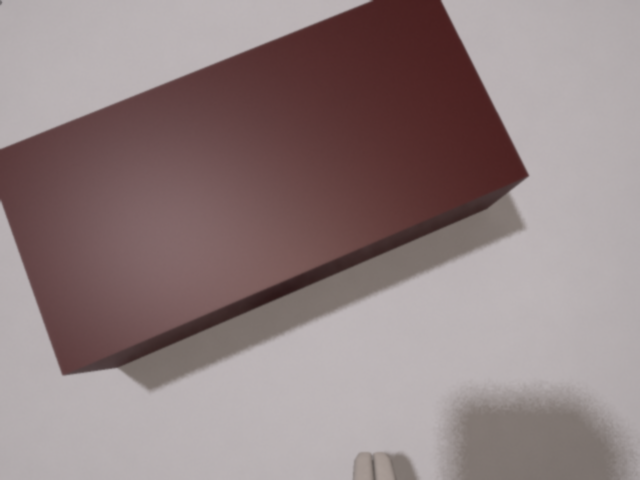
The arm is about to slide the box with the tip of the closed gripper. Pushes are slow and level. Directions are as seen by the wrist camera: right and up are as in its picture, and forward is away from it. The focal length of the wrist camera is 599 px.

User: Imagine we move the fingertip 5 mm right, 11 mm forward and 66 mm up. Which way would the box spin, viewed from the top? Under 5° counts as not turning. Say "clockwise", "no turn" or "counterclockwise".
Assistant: counterclockwise
